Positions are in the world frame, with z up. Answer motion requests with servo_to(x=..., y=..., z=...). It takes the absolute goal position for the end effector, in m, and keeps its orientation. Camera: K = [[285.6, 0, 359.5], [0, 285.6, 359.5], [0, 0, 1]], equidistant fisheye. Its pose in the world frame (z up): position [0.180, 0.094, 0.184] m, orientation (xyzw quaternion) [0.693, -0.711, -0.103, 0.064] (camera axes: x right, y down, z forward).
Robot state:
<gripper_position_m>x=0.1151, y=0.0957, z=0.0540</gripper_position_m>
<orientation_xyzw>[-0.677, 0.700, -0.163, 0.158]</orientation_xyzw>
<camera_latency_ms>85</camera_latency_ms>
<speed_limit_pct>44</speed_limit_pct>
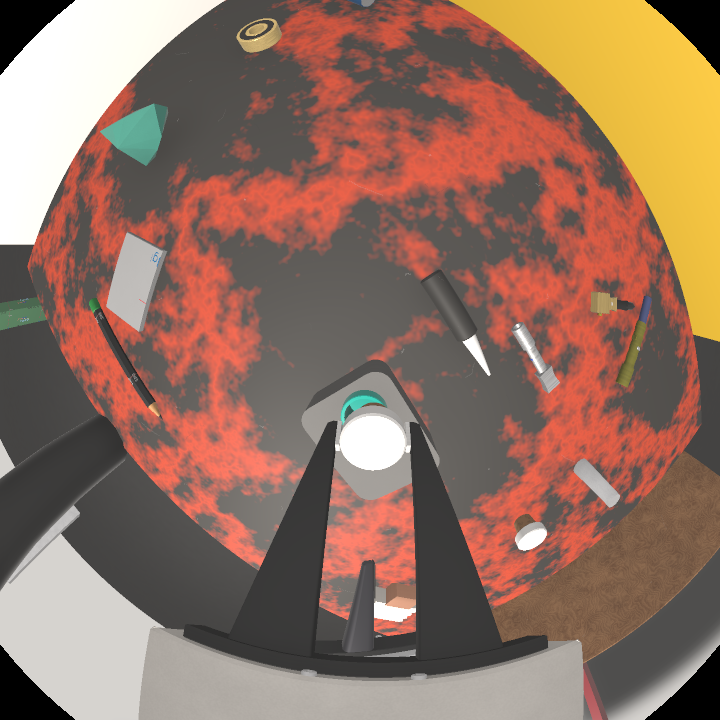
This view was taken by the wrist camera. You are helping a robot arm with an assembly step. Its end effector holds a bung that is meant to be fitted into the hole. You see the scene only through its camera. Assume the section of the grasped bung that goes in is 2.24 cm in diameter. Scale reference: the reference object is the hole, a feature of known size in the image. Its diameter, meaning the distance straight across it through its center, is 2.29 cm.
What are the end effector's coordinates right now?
x=0.1151, y=0.0957, z=0.0540
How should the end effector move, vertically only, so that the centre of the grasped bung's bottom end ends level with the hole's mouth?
servo_to(x=0.1151, y=0.0957, z=0.0511)
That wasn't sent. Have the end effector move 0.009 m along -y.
servo_to(x=0.1151, y=0.0867, z=0.0540)
